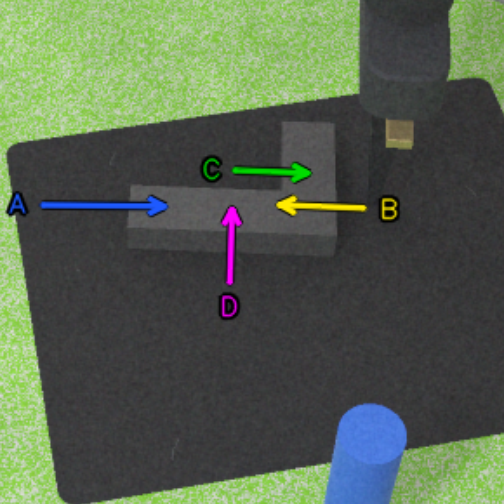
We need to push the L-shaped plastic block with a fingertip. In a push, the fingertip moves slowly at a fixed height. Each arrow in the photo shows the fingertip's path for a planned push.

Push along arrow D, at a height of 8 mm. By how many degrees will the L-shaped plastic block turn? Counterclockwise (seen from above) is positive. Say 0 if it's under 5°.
-15
